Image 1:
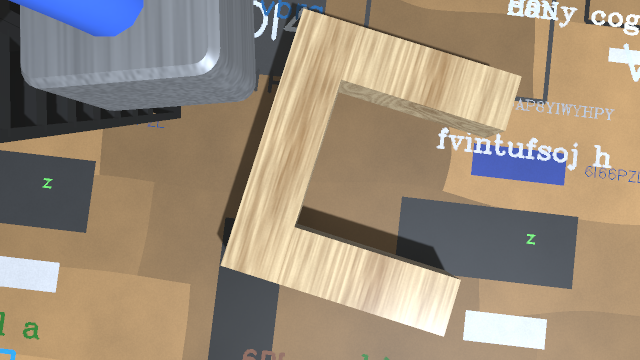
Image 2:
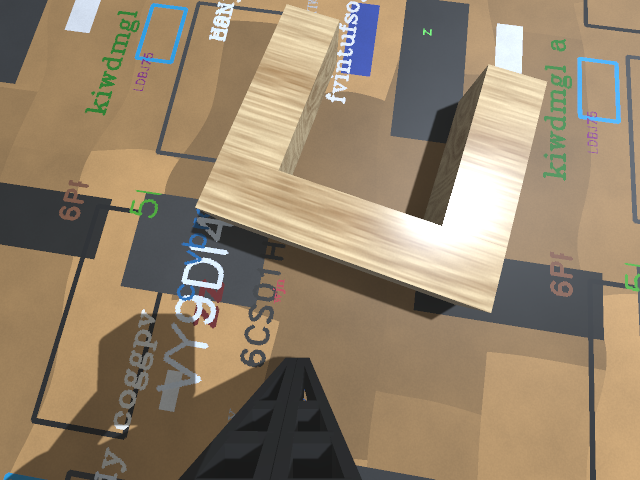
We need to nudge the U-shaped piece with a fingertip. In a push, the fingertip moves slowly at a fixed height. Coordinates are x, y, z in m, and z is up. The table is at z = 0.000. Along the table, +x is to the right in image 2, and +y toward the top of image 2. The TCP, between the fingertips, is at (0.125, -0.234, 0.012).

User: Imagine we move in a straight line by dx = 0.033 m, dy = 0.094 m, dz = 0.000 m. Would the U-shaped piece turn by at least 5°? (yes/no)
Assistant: no
